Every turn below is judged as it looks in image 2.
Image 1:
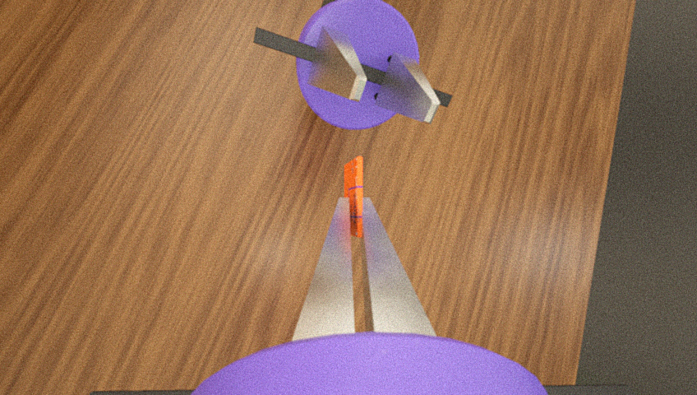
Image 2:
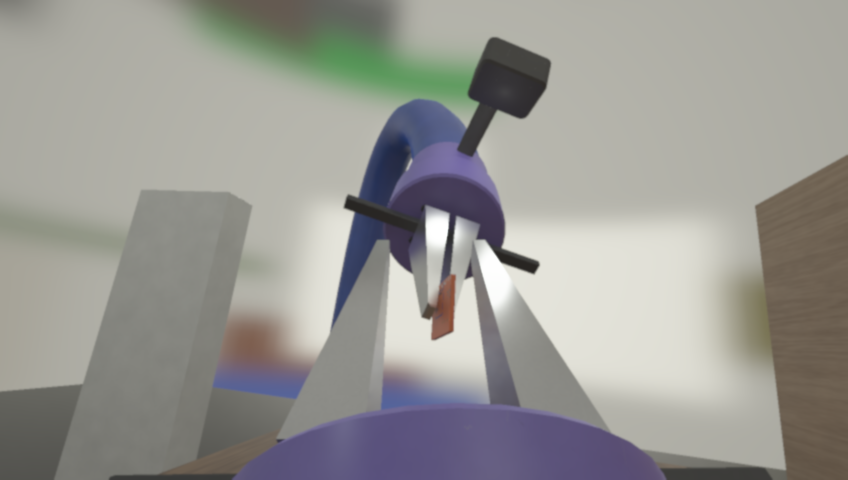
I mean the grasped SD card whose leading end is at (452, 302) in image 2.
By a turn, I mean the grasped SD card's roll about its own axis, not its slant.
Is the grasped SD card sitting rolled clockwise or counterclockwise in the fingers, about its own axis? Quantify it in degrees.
counterclockwise, 12 deg

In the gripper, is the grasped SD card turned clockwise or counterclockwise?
counterclockwise

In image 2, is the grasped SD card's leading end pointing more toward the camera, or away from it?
toward
